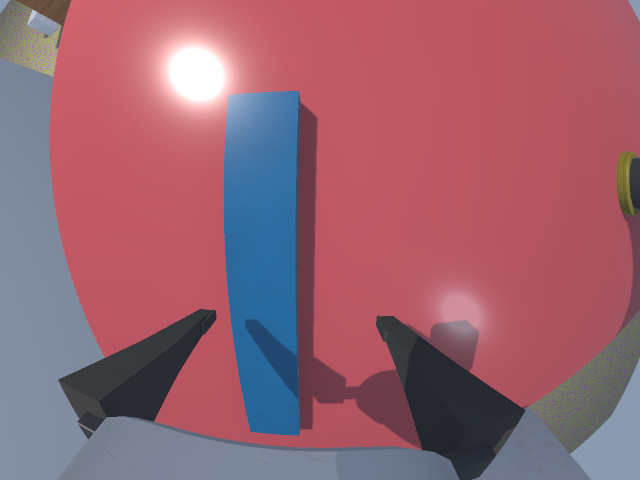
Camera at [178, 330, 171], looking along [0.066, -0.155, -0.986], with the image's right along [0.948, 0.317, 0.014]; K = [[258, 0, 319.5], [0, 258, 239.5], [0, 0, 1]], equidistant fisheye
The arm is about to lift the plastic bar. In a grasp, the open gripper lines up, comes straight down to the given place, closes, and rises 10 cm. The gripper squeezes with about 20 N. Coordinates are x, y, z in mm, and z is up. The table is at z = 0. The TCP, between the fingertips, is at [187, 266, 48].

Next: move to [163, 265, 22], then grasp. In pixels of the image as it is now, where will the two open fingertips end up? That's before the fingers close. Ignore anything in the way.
[197, 285] and [330, 292]

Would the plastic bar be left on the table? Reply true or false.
true

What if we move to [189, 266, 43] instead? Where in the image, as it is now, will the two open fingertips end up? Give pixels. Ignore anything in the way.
[222, 311] and [376, 317]
